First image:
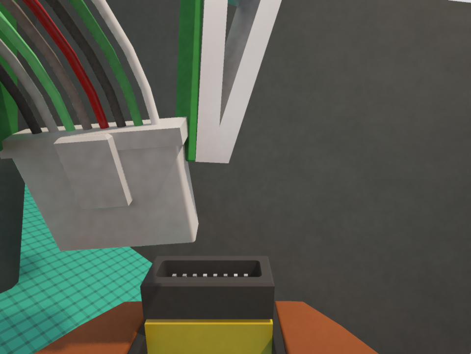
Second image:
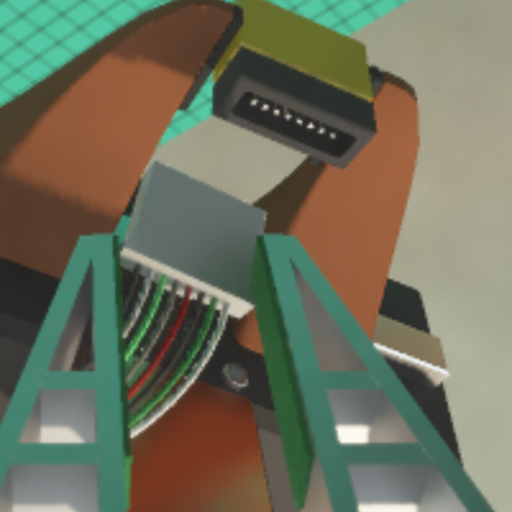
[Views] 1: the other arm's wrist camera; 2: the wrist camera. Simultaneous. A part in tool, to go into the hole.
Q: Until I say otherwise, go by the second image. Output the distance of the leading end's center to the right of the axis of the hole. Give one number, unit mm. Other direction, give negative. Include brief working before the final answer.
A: Leading end at [205, 192], hole at [294, 125]
Gap along the axis ≈ 11.6 mm
Pushed straight in, it lands at [207, 140]
Its miss has a component of 86.5 px to the left
Scale that way ≈ 6.49 px/mm
Offset = 86.5 / 6.49 = 13.3 mm
Final answer: -13.3
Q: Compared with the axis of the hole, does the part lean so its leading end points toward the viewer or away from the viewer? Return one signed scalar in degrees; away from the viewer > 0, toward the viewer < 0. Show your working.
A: Leading end at [205, 192]
10 mm back along its center line: [192, 247]
If it were straight, that would be at [203, 241]
The difference has a component of 6.6 px away from the viewer
At about 4.67 px/mm, that's 6.6 / 4.67 = 1.4 mm
Its tail end leans asin(1.4 / 10) = 8° that way, so its leading end points toward the viewer
Final answer: -8
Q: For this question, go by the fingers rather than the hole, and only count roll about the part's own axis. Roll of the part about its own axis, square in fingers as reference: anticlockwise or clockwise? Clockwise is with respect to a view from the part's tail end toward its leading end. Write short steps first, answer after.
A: Across its leading end, its midline runs from [149, 166] to [261, 217]
Square in the fingers, that would run from [143, 178] to [268, 206]
So it's rolled about 21° clockwise
Final answer: Clockwise
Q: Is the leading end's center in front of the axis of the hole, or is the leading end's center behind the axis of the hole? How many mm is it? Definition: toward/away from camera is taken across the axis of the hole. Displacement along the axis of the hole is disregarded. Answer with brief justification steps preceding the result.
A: The second image: leading end at [205, 192], hole at [294, 125]
The first image: leading end at [132, 237], hole at [209, 268]
Let g be the gap along the axis, d the offset away from the second image's camera, and s the offset to the right in the second image
s ≈ -13.3 mm
In the second image it looks 9.3 mm out along the axis: 0.67 g + 0.74 d + 0.05 s = 9.3
In the first image it looks 5.0 mm out along the axis: 0.82 g - 0.52 d + 0.22 s = 5.0
Solving: g = 11.6 mm, d = 3.0 mm
Final answer: 3.0 mm behind
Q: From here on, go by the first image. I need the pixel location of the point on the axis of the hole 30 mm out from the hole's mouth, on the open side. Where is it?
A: [205, 107]
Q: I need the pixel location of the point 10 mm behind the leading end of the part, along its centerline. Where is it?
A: [112, 176]
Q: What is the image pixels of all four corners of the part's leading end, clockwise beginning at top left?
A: [76, 231], [199, 223], [195, 243], [58, 253]
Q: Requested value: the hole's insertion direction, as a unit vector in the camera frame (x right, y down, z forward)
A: [0.00, 0.97, 0.26]
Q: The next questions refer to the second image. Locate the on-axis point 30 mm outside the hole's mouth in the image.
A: [301, 275]
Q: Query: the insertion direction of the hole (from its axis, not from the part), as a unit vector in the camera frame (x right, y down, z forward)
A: [0.13, -0.67, 0.73]
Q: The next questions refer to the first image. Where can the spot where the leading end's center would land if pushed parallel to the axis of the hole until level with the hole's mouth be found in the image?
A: [140, 304]
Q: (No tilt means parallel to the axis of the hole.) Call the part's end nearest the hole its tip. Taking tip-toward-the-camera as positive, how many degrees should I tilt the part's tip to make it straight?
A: 10 degrees
